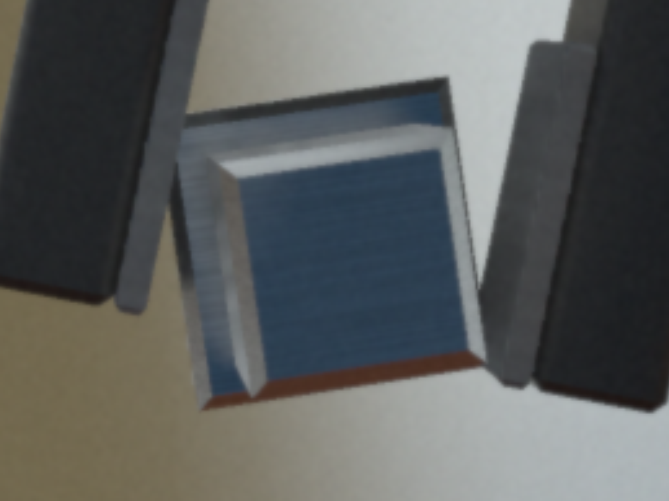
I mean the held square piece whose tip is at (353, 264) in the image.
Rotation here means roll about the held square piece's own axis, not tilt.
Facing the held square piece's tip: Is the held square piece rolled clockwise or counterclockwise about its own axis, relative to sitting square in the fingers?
counterclockwise
